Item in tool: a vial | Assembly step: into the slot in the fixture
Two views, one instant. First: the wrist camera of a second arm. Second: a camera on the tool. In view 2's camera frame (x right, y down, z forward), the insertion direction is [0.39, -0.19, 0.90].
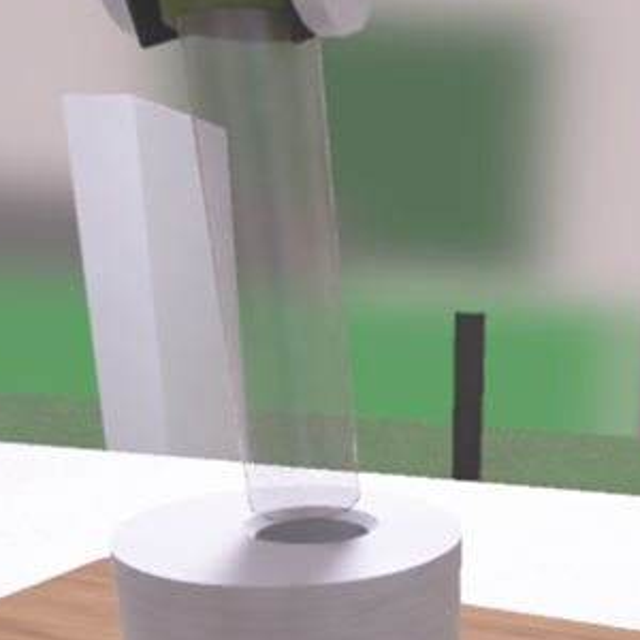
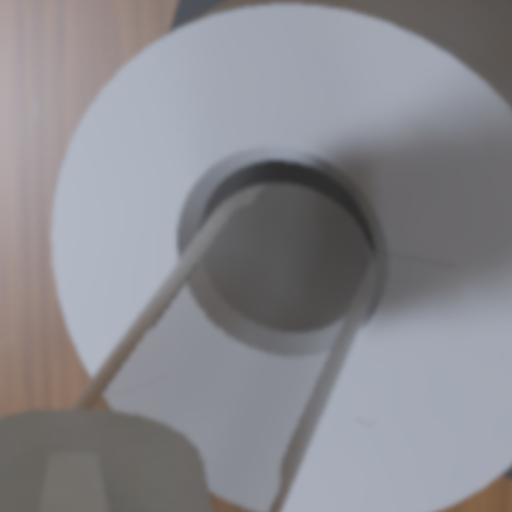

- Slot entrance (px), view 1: (312, 523)
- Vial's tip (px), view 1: (305, 505)
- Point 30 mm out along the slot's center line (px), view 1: (304, 353)
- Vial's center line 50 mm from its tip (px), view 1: (269, 197)
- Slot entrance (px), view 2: (280, 252)
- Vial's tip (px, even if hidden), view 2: (287, 265)
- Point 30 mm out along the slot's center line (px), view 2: (191, 351)
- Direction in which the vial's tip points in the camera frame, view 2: [0.32, -0.23, 0.92]
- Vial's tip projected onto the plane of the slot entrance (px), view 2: (296, 254)
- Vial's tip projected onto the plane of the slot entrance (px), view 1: (306, 526)
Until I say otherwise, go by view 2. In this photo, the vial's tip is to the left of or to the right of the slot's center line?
Right
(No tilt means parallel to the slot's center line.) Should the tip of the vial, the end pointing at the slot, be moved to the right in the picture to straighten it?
Yes
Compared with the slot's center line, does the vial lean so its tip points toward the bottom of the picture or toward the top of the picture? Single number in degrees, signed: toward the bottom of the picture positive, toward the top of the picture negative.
-1.9
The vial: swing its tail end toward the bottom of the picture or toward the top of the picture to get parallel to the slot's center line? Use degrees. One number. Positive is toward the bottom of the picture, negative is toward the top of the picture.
-1.9
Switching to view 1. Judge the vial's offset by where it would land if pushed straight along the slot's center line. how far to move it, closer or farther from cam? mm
farther, 1.6 mm
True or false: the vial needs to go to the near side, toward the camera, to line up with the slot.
False
